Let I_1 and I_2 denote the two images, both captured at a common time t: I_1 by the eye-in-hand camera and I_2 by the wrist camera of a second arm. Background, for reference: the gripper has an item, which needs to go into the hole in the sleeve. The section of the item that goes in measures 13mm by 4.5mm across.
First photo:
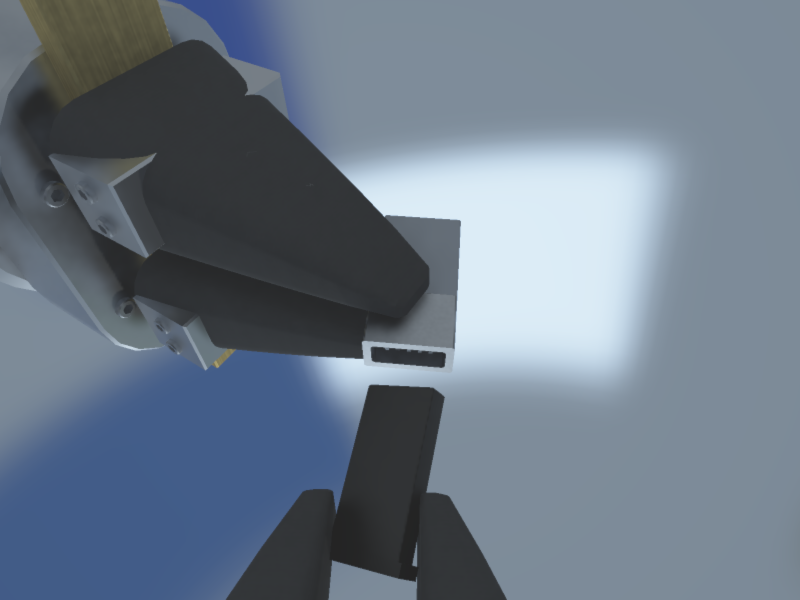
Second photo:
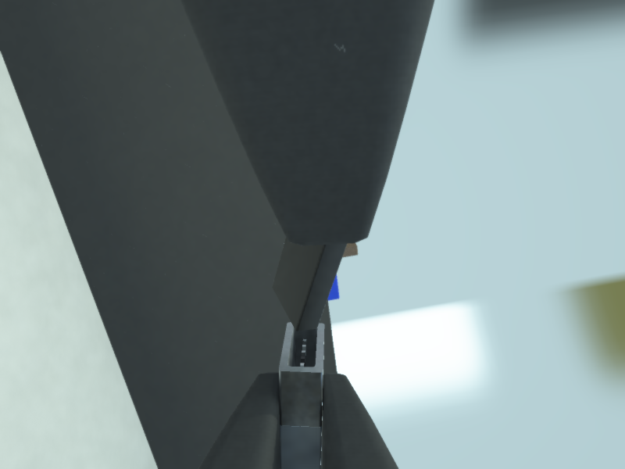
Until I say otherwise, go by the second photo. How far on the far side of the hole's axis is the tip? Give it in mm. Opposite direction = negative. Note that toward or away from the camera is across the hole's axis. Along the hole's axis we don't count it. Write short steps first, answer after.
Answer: The second photo: tip at (293, 307), hole at (303, 345)
The first photo: tip at (406, 389), hole at (408, 357)
Let g be the gap along the axis, d the offset away from the second photo's camera, and s the offset to the right in the second photo
s ≈ -2.0 mm
In the second photo it looks 6.9 mm out along the axis: 0.83 g + 0.56 d + 0.01 s = 6.9
In the first photo it looks 0.3 mm across the axis (right is positive): 0.99 d + 0.12 s = 0.3
Solving: g = 8.0 mm, d = 0.5 mm
=> 0.5
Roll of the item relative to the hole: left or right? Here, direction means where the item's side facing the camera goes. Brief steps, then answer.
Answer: Across its tip, its midline runs from (282, 308) to (303, 306)
Matched to the hole, that would run from (281, 304) to (304, 310)
So it's rolled about 28° right
=> right
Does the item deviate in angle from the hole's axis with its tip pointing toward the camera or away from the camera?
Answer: away
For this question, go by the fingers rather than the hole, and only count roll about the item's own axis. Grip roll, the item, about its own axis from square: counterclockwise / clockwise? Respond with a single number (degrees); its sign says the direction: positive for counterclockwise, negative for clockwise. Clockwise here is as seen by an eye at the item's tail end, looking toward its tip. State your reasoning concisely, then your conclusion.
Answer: Across its tip, its midline runs from (282, 308) to (303, 306)
Square in the fingers, that would run from (282, 304) to (304, 311)
So it's rolled about 31° counterclockwise
=> 31
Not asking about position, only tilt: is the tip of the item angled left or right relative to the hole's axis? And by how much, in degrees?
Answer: 14° left
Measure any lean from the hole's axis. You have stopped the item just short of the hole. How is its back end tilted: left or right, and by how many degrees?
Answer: Right, 14°
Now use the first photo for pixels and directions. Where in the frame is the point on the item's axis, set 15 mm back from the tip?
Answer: (386, 480)
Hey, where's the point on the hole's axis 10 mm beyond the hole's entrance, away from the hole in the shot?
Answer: (402, 406)
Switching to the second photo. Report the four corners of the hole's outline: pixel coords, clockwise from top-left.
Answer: (293, 325), (317, 326), (315, 367), (287, 366)
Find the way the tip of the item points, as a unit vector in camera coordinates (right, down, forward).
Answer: [-0.26, 0.85, 0.45]
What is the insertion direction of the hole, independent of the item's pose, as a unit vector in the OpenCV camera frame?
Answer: [-0.01, 0.94, 0.34]
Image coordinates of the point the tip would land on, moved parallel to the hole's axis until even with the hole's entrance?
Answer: (293, 343)
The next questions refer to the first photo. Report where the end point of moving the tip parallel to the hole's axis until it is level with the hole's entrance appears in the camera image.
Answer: (410, 351)
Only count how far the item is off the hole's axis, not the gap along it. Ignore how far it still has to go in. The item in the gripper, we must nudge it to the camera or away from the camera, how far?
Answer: Away from the camera, 2.0 mm.
